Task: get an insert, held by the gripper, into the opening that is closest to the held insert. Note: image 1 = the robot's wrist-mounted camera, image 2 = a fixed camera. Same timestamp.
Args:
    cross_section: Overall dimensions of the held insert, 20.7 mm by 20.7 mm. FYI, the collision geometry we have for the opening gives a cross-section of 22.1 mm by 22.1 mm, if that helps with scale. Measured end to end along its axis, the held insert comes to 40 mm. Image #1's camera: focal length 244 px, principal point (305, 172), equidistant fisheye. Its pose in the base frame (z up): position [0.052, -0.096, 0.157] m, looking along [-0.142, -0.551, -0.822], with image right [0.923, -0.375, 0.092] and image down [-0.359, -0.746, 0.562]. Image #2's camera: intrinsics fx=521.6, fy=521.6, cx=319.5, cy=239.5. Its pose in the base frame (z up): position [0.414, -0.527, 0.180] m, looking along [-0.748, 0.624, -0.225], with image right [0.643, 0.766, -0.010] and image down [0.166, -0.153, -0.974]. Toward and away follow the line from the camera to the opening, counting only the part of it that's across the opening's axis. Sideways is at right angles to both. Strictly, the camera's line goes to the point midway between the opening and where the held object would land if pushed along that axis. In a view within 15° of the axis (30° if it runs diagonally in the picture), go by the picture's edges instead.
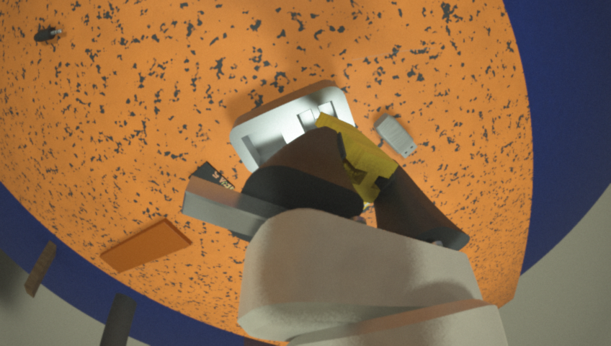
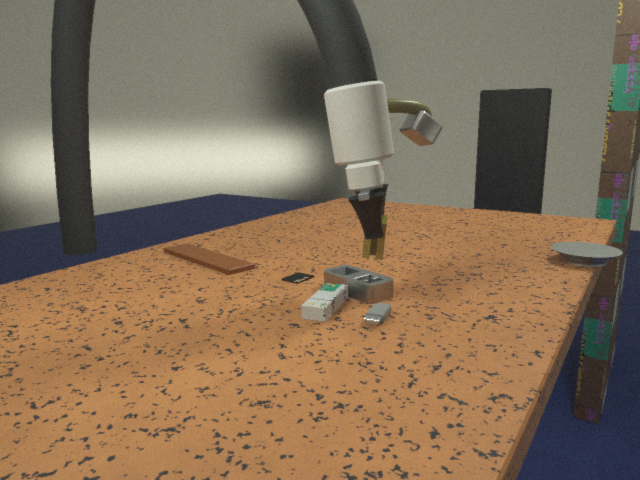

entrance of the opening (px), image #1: (320, 123)
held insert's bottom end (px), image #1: (327, 135)
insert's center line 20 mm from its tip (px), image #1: (345, 154)
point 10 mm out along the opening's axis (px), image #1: (323, 130)
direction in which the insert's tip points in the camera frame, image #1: [-0.34, -0.55, 0.76]
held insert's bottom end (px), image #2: (373, 253)
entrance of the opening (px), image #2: (369, 278)
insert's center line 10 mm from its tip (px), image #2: (374, 245)
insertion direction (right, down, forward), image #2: [0.01, 0.97, 0.23]
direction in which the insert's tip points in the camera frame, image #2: [-0.04, 0.89, 0.46]
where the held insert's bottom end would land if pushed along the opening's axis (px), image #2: (372, 278)
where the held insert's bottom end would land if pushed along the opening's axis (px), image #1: (320, 117)
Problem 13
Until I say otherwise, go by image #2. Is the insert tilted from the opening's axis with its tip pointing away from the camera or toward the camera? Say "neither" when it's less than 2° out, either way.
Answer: away
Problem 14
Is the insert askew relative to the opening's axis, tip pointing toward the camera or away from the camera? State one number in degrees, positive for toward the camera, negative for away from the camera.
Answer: -14
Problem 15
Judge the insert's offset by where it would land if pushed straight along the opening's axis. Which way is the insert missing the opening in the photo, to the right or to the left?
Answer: It's missing it to the right.
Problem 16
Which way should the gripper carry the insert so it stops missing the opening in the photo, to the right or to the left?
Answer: It should carry it to the left.
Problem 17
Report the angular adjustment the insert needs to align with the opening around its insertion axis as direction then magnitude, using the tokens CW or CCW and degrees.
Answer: CW 40
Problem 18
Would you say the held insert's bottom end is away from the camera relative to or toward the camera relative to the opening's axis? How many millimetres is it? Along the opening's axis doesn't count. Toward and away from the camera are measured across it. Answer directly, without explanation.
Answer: 2 mm away
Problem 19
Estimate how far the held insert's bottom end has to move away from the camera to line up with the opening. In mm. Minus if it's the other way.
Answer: -2
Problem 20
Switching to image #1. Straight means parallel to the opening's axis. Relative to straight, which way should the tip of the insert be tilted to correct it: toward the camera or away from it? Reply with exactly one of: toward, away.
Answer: away
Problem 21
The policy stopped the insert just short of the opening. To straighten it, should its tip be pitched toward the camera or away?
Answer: Its tip should be pitched away from the camera.
